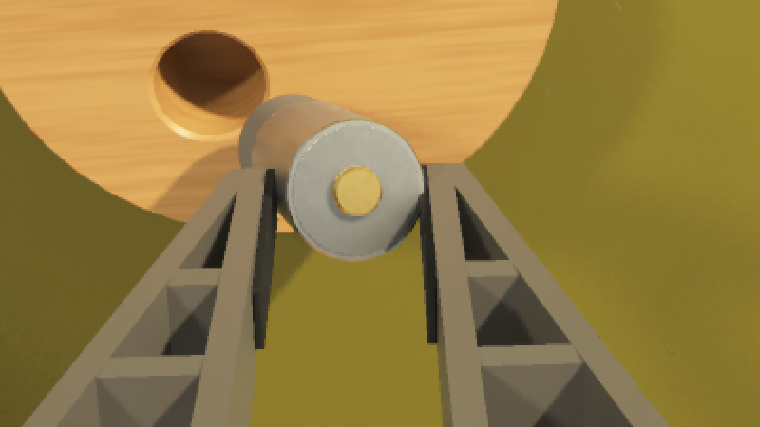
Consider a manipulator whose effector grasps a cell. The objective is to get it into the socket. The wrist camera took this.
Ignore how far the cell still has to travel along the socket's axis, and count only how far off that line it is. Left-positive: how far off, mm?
-12.3 mm

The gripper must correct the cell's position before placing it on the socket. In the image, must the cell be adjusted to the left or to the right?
To the left

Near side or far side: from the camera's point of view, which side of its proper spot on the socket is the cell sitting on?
Far side

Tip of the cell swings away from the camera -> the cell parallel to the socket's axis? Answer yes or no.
No

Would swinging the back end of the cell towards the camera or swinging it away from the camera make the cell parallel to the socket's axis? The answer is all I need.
Away

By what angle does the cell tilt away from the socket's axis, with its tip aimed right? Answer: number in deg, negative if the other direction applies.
-6

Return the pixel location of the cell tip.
(291, 147)

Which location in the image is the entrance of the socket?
(209, 86)

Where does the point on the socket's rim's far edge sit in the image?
(201, 136)

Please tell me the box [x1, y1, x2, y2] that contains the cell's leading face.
[237, 93, 344, 201]

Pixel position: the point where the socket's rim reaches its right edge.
(264, 95)

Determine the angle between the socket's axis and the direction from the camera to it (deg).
26

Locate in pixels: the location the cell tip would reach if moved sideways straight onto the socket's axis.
(201, 119)

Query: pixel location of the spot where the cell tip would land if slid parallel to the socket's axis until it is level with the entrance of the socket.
(294, 113)
